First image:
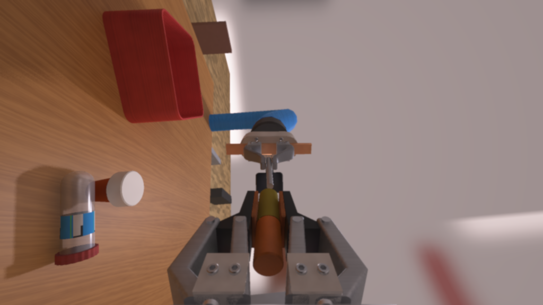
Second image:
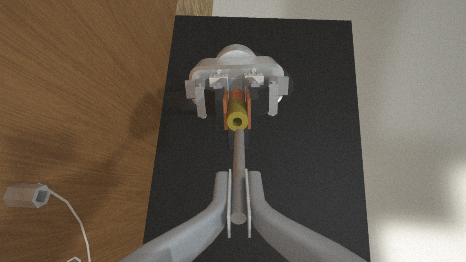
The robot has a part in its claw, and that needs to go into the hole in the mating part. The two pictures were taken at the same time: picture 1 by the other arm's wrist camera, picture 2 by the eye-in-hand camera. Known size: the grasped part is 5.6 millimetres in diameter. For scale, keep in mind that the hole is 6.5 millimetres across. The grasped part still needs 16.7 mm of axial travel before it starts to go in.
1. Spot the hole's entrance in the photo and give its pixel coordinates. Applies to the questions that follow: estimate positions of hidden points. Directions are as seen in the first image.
(268,196)

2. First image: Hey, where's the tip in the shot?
(270,186)

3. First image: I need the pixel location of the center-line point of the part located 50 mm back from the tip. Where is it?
(268,164)

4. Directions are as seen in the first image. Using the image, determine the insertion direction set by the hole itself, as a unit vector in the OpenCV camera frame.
[0.01, 0.30, -0.95]

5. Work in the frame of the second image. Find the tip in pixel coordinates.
(239,132)

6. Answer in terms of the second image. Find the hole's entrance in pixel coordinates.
(237,122)

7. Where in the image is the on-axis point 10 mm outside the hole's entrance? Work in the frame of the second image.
(237,128)

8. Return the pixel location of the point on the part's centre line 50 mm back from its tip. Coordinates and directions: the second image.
(238,184)

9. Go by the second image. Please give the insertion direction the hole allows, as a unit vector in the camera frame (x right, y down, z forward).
[0.01, -0.41, 0.91]

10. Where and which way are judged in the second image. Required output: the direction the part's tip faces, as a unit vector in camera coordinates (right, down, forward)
[0.03, -0.42, 0.91]

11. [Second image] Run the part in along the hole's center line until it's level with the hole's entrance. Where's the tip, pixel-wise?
(239,122)

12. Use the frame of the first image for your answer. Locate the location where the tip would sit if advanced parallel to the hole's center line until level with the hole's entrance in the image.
(270,196)

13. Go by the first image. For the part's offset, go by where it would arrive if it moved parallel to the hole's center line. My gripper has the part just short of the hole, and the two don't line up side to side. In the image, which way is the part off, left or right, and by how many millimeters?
Right, 1 mm

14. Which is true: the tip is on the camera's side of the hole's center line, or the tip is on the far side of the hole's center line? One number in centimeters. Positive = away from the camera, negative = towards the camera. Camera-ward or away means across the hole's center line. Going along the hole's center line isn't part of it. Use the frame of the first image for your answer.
0.0

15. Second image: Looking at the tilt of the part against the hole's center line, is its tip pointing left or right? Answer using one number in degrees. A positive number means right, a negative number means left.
1
